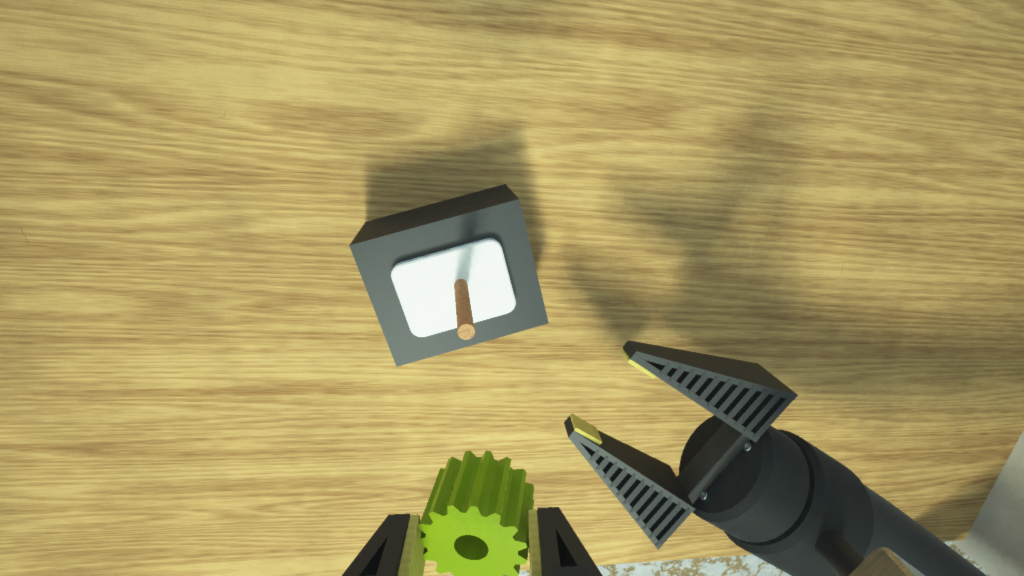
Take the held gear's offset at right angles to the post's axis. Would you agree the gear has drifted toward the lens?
No
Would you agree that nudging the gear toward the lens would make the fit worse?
No
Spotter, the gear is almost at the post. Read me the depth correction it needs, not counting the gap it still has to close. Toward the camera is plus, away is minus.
+1.3 mm
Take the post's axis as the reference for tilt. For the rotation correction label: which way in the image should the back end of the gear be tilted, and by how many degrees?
Right, 16°
